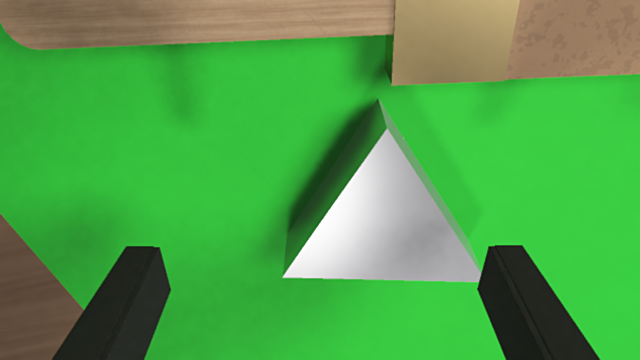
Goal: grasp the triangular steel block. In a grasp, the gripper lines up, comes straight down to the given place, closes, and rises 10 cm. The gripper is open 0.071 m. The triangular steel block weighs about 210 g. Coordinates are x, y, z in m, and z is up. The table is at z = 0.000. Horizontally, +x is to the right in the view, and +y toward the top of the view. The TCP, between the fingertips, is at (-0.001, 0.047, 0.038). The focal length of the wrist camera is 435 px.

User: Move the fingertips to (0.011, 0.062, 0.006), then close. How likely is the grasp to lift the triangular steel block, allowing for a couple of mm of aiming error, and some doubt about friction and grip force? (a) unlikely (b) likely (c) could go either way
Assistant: c

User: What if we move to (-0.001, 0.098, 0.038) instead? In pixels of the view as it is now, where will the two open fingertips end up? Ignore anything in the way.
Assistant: (107, 42) and (543, 40)

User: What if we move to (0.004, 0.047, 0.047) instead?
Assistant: (177, 298) and (518, 297)

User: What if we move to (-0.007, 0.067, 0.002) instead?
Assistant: (170, 119) and (432, 118)

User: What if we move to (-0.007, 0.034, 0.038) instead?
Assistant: (152, 309) and (447, 308)

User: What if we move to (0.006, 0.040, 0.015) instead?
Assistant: (222, 230) and (476, 229)
